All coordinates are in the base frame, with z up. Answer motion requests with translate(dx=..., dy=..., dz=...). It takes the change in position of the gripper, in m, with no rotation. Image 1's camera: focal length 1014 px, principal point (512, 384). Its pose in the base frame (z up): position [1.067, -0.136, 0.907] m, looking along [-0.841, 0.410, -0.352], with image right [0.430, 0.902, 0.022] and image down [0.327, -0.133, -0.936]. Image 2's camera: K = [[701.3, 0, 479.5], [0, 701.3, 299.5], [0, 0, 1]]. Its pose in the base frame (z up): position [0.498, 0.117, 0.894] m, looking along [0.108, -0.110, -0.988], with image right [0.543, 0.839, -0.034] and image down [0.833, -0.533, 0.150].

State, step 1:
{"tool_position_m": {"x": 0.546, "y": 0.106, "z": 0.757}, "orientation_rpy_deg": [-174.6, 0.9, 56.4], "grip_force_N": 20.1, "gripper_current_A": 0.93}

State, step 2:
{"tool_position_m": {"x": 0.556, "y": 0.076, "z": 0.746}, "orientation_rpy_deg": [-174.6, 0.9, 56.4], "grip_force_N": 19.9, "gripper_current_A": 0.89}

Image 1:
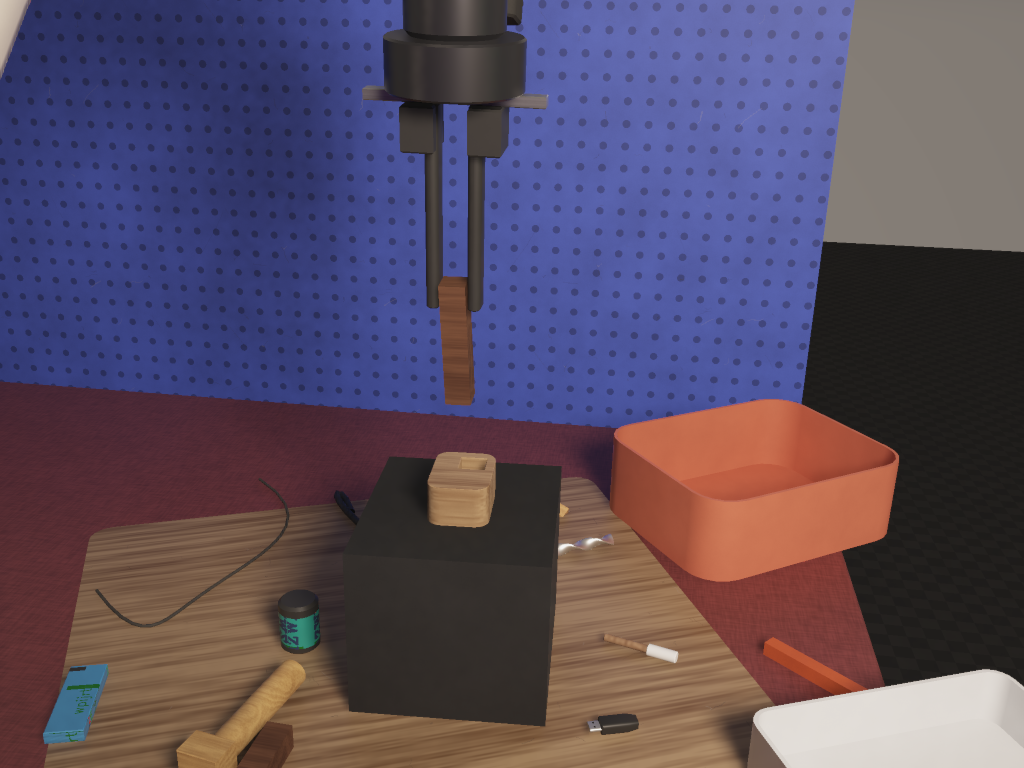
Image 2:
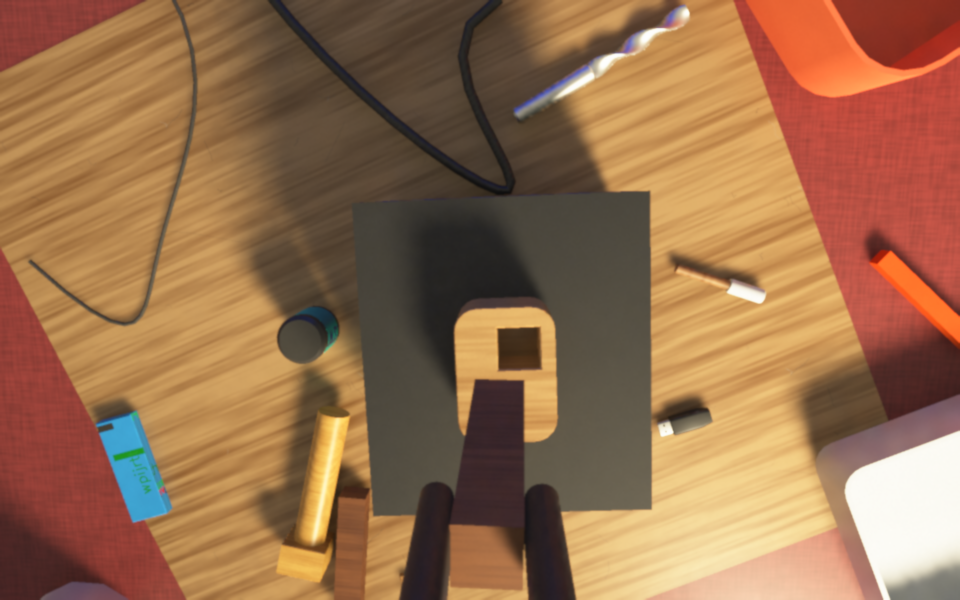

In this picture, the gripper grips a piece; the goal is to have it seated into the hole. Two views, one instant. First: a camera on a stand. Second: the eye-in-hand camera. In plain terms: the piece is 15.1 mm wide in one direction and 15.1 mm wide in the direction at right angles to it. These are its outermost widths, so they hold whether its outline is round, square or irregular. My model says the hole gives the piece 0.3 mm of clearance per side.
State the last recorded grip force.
19.9 N

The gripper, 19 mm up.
translate(dx=0.000, dy=0.000, dz=0.019)

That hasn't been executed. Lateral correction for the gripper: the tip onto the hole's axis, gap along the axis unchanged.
translate(dx=-0.002, dy=0.009, dz=0.000)
